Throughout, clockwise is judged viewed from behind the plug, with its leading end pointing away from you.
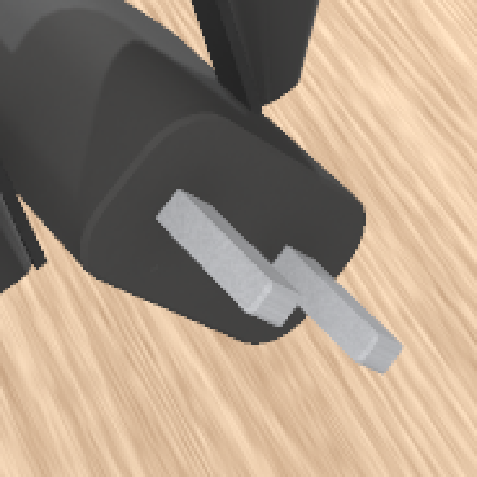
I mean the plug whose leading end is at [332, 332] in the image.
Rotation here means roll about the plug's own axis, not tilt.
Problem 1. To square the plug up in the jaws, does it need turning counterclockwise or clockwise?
counterclockwise

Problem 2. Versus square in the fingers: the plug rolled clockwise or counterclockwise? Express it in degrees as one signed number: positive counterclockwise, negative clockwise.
-27
